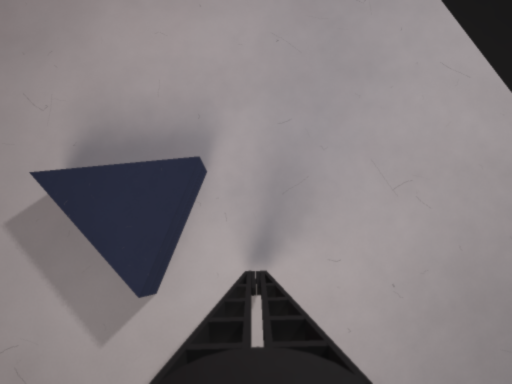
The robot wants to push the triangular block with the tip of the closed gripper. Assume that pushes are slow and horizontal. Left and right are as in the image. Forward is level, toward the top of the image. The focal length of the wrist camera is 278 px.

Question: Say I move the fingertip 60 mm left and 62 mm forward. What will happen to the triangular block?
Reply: It slides, and turns counterclockwise by about 30° (seen from above).

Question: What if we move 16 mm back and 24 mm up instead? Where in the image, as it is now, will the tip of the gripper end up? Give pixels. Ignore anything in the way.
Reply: (255, 313)

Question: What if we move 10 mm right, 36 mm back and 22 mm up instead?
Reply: (279, 362)
